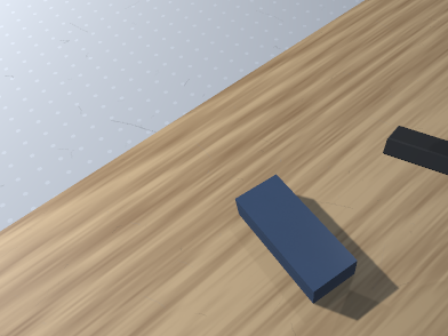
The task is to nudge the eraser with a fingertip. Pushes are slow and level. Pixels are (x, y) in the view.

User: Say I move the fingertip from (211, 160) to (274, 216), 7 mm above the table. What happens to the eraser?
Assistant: It slides along with almost no turn.
